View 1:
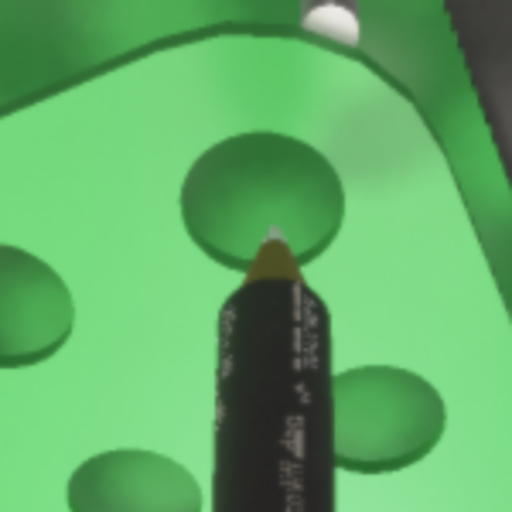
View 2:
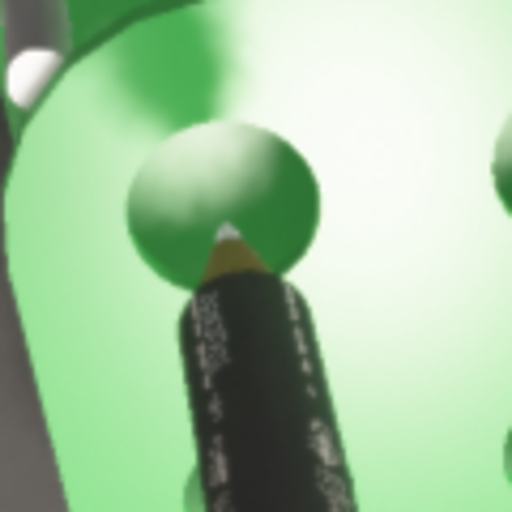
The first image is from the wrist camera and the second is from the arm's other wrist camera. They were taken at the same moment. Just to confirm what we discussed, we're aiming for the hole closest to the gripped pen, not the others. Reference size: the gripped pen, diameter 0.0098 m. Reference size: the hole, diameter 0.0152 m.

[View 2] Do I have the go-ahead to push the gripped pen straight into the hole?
Yes. It's lined up and straight, so guide it straight in.
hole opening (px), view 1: (262, 206)
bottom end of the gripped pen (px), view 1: (274, 230)
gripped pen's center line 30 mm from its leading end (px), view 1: (274, 466)
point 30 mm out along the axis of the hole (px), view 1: (259, 434)
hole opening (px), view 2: (224, 212)
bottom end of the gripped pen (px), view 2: (225, 229)
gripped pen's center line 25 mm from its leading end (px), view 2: (266, 434)
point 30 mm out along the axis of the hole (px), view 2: (273, 454)
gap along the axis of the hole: 4.5 mm
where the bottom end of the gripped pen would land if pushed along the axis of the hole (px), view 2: (219, 197)
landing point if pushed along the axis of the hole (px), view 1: (274, 199)
